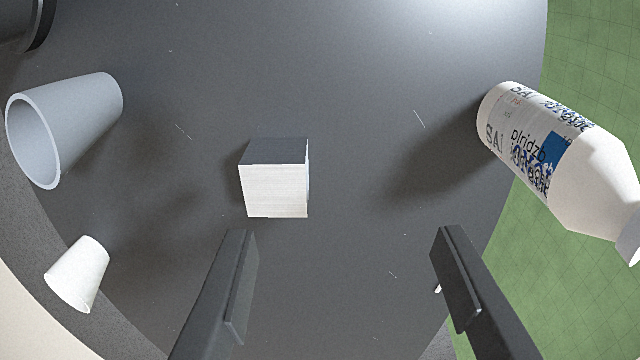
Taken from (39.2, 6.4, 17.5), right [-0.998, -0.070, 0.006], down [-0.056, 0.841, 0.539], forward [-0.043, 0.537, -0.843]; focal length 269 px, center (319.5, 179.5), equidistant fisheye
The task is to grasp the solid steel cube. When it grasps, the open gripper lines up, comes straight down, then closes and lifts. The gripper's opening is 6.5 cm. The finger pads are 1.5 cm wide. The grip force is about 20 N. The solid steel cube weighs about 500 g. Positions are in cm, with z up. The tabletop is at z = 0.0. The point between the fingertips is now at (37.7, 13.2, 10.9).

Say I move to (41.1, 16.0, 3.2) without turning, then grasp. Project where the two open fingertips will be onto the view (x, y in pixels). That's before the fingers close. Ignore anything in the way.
(231, 184) and (329, 183)

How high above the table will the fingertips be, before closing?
3.2 cm

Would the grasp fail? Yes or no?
No

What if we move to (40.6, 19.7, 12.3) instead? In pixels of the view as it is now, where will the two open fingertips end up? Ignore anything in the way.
(212, 340) and (338, 348)

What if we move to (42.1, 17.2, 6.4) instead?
(204, 229) and (312, 232)

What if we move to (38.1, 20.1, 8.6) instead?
(268, 293) and (376, 292)

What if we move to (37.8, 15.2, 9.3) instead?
(265, 248) and (408, 246)

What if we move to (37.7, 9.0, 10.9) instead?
(247, 135) and (472, 138)

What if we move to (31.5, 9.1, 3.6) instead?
(397, 92) and (495, 102)

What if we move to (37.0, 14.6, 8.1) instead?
(285, 223) and (419, 220)

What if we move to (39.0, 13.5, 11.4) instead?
(221, 257) and (403, 257)
